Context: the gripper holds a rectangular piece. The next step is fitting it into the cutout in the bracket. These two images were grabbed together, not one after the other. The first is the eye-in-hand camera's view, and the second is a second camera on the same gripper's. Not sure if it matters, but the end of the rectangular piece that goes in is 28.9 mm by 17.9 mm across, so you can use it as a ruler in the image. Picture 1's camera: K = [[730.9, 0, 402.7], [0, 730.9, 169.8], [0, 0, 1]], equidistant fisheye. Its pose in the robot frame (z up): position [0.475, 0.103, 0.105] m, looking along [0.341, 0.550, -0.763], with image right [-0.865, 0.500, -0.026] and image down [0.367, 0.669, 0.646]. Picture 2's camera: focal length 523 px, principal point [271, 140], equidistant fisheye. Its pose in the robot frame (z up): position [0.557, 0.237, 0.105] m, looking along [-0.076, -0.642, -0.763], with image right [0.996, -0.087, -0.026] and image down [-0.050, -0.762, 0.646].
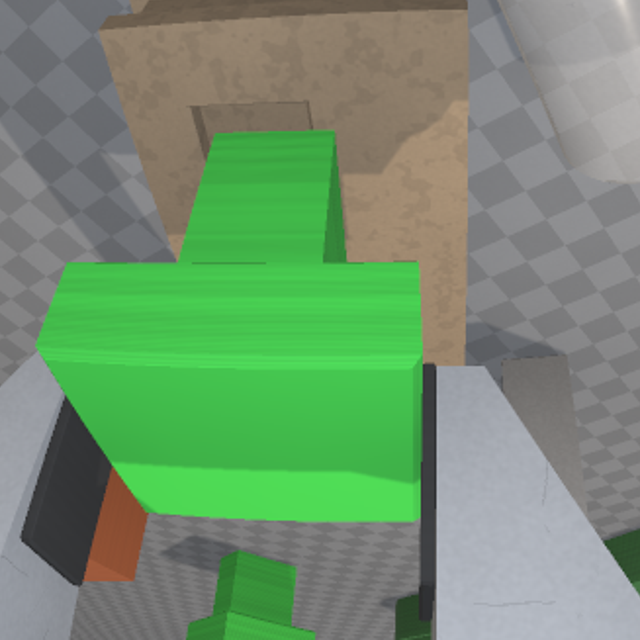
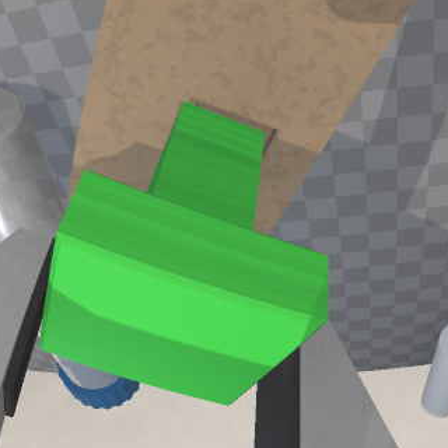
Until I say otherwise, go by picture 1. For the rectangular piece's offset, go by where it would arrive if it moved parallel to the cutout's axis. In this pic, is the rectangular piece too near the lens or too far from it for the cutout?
Too far
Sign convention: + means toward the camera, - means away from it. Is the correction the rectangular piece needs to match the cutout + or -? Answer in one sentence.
The correction is +.
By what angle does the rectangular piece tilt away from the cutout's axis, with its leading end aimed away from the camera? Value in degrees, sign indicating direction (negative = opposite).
1
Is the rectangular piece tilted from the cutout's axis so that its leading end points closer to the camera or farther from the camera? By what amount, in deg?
Farther, 1°
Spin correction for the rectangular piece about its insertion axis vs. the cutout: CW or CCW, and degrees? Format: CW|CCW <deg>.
CCW 2
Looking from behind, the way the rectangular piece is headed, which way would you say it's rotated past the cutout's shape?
Clockwise.
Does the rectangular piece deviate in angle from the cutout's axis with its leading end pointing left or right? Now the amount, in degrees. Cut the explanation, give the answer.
Left, 2°
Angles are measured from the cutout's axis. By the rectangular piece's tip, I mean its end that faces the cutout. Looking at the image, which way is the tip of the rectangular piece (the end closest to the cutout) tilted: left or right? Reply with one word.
left
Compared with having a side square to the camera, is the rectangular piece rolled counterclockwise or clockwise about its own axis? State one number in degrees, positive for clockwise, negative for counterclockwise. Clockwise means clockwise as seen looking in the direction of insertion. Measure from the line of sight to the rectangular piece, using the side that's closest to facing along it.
-13
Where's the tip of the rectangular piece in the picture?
[285, 204]
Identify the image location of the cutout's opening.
[262, 180]
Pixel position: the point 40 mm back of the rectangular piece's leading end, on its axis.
[254, 424]
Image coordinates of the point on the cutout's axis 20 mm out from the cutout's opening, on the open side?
[239, 272]
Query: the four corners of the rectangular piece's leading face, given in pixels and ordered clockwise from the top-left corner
[215, 133], [334, 129], [347, 265], [245, 266]
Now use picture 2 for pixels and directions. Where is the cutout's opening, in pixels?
[217, 164]
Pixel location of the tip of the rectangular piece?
[201, 163]
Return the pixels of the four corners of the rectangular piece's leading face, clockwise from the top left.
[183, 100], [264, 132], [217, 215], [147, 190]
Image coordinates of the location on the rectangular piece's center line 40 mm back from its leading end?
[165, 320]
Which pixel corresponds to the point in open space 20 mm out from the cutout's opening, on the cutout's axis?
[207, 231]
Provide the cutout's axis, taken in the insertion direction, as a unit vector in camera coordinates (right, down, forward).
[0.03, -0.65, 0.76]
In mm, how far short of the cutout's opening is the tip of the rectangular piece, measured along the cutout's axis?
3.5 mm
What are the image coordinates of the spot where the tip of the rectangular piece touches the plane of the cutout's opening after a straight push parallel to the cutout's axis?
[203, 153]
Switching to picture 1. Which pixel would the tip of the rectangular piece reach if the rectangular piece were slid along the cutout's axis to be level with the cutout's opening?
[288, 189]
